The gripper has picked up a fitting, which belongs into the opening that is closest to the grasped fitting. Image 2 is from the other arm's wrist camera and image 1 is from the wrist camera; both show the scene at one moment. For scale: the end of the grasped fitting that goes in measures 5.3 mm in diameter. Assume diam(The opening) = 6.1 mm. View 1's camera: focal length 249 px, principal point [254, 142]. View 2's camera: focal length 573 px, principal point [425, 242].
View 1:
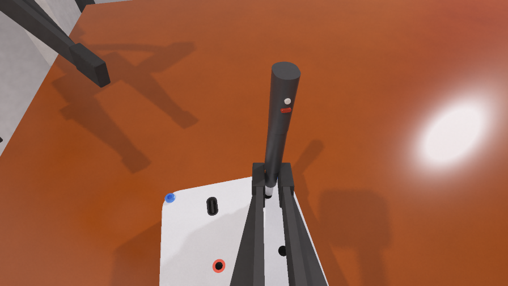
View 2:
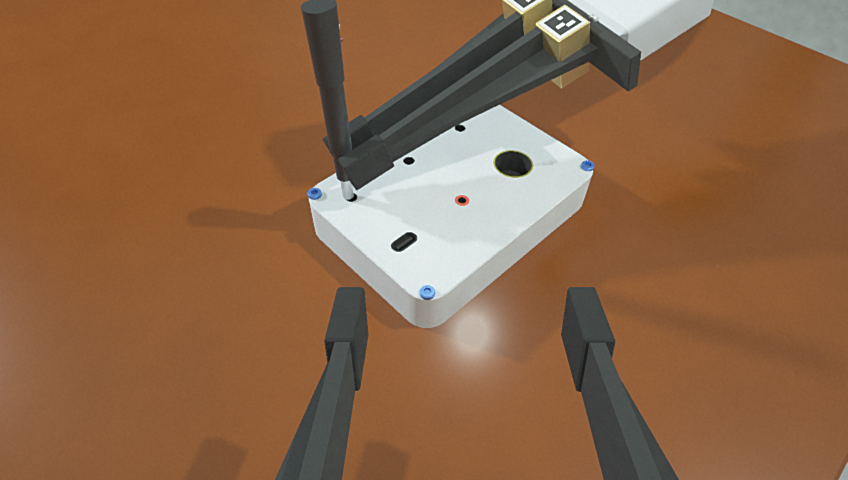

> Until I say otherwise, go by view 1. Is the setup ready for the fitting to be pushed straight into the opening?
No. Swing the fitting's top 3° to the left, pivoting on its tip. Move the fitting 0.8 mm to the left and 1.3 mm nearer to the camera. Then slide it straight in.

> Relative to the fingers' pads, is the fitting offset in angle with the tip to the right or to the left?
left
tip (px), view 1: [268, 192]
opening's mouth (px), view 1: [267, 194]
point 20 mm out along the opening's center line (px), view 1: [268, 178]
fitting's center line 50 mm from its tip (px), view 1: [275, 144]
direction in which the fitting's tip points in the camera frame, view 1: [-0.03, 0.66, 0.75]
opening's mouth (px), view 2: [351, 197]
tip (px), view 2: [348, 195]
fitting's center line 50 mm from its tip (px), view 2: [334, 109]
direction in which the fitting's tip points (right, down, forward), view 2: [0.01, 0.66, 0.75]
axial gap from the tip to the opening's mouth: 0.9 mm
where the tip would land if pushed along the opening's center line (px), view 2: [348, 197]
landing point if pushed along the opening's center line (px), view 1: [268, 193]
